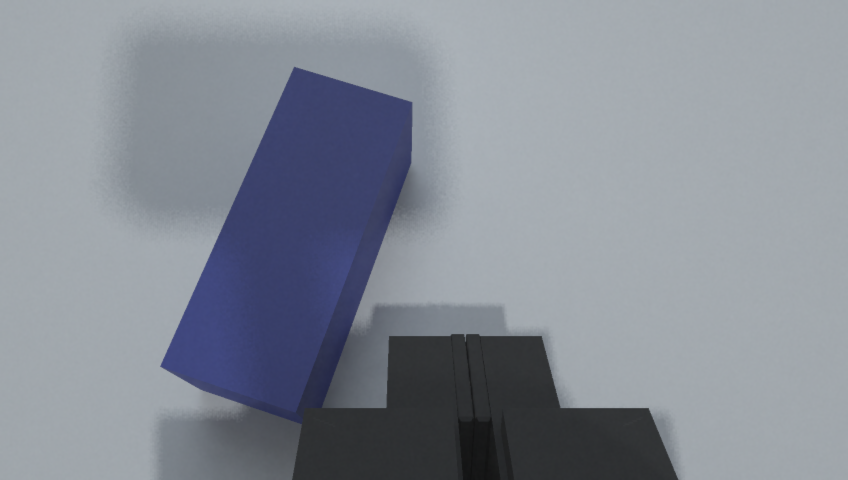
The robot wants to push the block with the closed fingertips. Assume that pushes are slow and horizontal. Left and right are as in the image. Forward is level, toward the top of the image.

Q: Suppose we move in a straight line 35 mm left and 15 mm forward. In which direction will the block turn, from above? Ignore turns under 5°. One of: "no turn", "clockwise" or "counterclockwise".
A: clockwise
